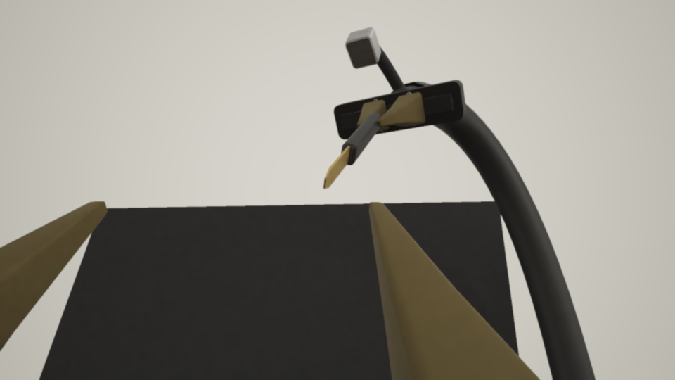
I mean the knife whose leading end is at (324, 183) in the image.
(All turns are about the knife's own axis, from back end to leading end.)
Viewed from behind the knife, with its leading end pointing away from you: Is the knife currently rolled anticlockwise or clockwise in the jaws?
Anticlockwise

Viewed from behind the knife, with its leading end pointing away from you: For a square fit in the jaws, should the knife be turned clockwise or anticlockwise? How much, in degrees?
Clockwise, 24°

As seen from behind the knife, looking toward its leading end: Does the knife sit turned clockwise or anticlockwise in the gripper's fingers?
Anticlockwise

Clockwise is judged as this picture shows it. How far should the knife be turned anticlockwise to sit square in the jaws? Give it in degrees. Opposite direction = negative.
24

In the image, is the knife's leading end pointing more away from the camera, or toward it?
Toward
